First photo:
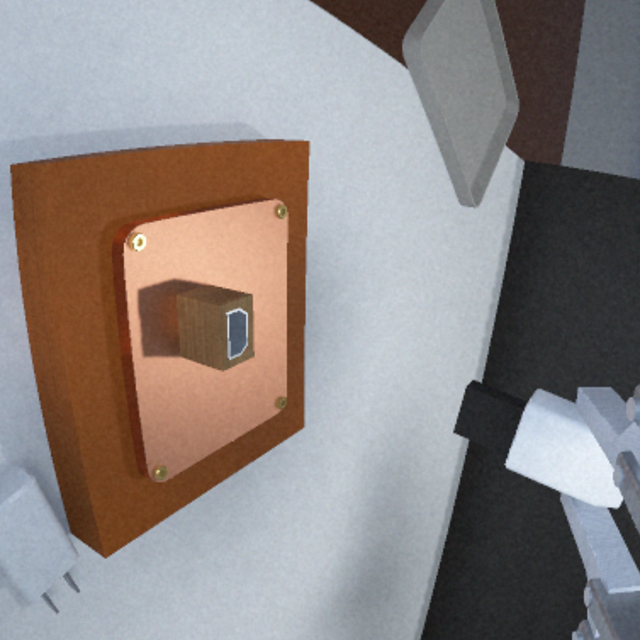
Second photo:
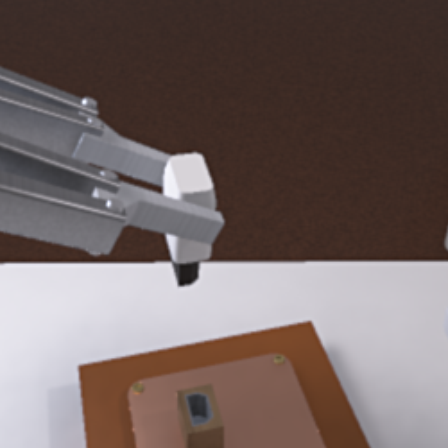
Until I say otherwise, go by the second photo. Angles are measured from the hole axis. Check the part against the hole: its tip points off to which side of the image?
Left
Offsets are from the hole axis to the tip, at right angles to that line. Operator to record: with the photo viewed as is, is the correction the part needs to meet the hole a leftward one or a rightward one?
Rightward
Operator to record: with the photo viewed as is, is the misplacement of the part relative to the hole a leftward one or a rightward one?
Leftward
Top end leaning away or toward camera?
toward
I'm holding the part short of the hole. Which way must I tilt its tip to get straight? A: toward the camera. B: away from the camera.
A
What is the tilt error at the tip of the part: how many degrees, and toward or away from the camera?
8° away from the camera
